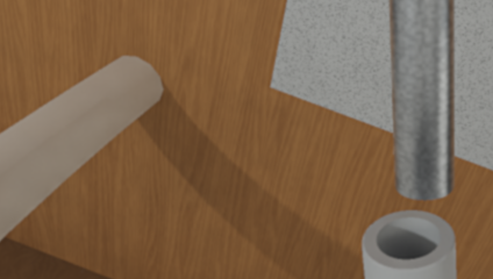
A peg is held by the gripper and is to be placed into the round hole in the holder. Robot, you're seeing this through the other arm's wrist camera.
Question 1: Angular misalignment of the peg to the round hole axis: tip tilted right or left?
Left
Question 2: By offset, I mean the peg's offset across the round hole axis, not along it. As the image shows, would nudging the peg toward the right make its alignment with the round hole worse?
Yes
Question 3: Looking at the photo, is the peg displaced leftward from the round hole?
No
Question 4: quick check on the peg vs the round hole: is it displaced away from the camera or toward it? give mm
away from the camera, 5.1 mm
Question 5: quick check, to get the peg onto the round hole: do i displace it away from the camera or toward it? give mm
toward the camera, 5.1 mm
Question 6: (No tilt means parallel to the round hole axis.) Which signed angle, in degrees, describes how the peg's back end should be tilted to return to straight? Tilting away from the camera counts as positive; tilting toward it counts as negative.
-3°
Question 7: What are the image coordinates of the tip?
[424, 184]
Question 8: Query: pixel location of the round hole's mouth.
[408, 237]
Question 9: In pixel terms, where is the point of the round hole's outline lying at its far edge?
[407, 217]
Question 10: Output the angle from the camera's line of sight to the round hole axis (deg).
53°
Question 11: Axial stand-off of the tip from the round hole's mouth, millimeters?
10.6 mm
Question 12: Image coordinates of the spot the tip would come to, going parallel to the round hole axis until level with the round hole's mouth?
[426, 222]
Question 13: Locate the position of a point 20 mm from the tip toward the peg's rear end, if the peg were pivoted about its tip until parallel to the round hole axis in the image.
[420, 106]
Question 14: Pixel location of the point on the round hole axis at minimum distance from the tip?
[406, 197]
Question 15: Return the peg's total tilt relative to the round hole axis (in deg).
3°
